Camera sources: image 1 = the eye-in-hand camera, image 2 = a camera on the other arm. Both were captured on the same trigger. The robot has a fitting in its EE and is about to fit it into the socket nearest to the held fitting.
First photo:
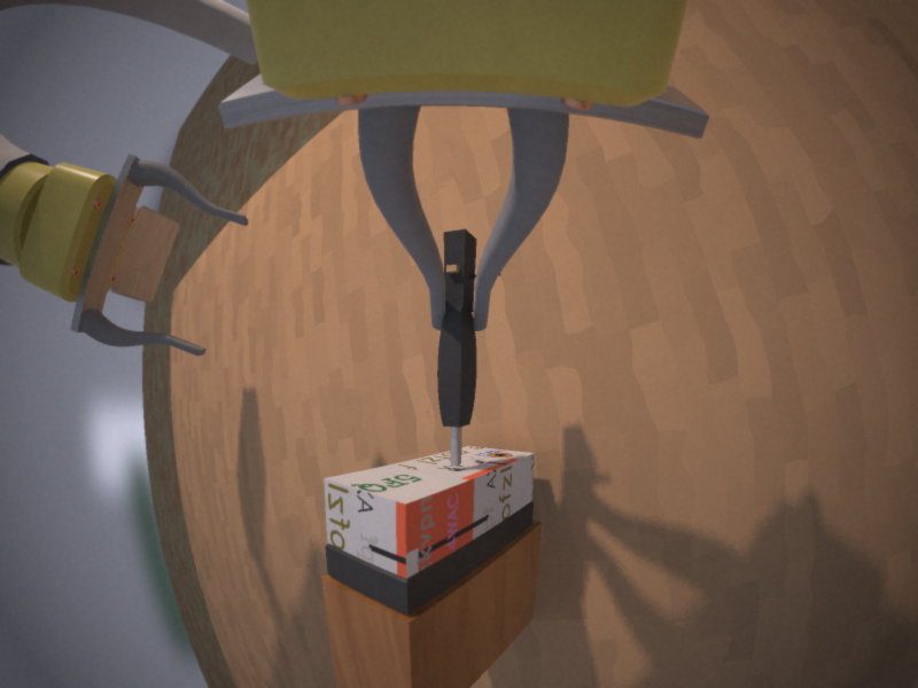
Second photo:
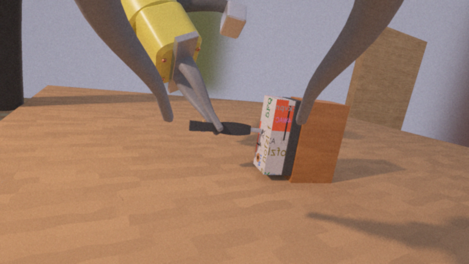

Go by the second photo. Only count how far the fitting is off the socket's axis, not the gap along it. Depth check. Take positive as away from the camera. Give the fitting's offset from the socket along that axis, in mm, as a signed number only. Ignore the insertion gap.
-0.7
